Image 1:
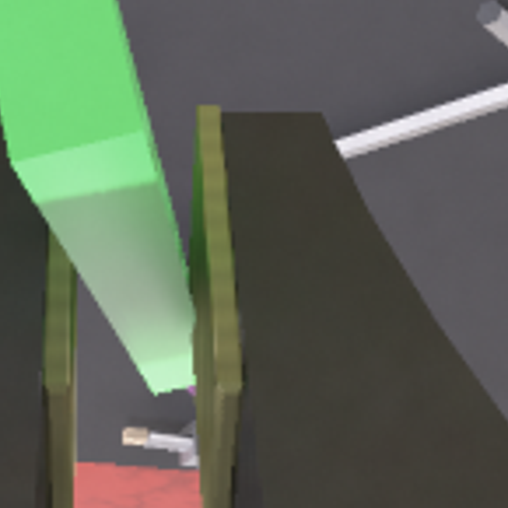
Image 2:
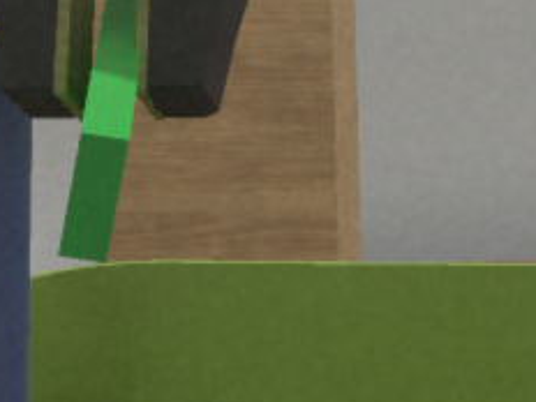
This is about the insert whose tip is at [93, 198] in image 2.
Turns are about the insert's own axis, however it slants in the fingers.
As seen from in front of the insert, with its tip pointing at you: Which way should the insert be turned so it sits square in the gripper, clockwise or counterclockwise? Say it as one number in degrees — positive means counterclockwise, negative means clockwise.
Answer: 13
